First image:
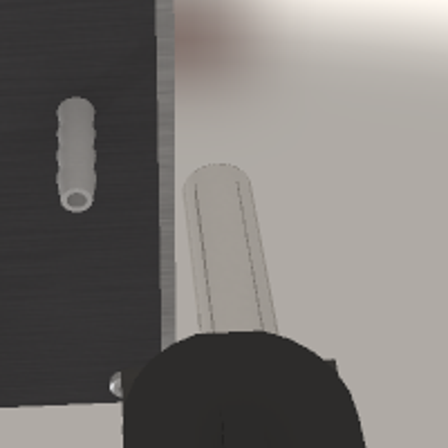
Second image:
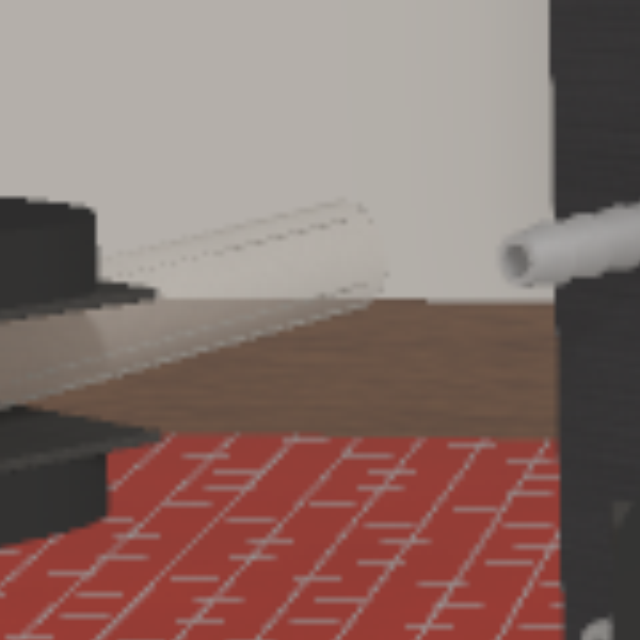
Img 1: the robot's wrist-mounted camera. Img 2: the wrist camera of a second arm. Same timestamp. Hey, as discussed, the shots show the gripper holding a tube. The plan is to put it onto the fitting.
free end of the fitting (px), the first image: (76, 200)
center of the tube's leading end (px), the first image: (216, 188)
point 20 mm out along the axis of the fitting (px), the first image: (77, 335)
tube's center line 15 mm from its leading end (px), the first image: (230, 283)
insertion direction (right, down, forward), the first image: [-0.02, -0.71, 0.71]
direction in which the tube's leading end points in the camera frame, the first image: [-0.02, -0.68, 0.73]
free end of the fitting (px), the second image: (516, 261)
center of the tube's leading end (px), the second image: (350, 253)
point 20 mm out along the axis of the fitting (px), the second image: (319, 305)
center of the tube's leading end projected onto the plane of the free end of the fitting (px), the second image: (353, 253)
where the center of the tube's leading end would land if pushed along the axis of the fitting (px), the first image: (216, 187)
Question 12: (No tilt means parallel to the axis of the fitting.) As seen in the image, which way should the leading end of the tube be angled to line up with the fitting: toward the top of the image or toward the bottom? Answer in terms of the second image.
bottom
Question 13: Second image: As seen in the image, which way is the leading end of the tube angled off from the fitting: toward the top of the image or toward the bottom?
top
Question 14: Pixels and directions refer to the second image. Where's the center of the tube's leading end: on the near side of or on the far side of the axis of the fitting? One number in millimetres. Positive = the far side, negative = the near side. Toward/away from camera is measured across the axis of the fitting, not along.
15.5
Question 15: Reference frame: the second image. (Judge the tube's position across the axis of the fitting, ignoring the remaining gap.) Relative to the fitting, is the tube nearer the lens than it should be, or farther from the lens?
Farther
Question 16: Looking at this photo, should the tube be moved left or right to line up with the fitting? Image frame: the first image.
It should be moved left.
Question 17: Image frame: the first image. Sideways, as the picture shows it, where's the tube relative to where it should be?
Too far right
